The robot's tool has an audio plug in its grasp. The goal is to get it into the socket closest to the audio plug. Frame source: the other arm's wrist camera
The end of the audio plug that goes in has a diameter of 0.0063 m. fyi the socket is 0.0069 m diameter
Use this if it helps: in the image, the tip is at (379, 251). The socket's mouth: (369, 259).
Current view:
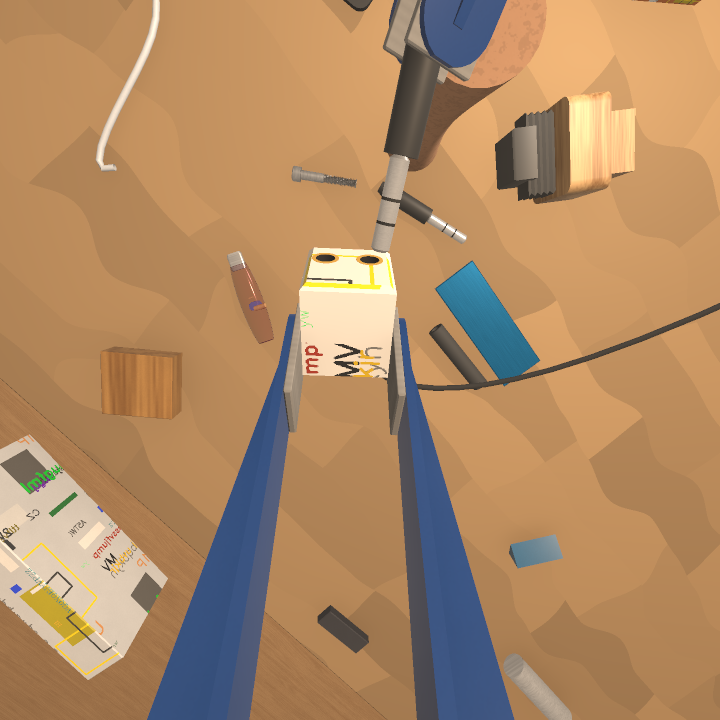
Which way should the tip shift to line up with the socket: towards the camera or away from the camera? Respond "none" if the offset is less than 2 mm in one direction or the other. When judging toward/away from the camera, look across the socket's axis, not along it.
Away
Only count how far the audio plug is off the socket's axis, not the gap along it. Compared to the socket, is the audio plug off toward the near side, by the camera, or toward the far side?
Toward the near side, 3.8 mm.
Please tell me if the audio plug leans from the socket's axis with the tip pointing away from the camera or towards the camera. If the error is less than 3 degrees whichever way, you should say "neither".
Towards
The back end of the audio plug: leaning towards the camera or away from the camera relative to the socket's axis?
Away
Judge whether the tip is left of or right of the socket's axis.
Right
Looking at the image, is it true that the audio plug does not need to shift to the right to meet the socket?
Yes
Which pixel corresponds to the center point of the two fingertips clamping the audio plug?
(424, 65)
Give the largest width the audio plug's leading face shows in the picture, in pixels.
13
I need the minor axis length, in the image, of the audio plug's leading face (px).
2
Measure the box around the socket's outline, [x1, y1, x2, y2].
[360, 256, 379, 263]
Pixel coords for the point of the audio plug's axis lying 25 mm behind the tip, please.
(396, 172)
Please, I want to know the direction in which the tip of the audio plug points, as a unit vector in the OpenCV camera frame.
[-0.20, 0.88, 0.43]
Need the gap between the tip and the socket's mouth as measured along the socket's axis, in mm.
4.9
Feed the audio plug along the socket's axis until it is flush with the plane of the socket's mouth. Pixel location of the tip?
(378, 264)
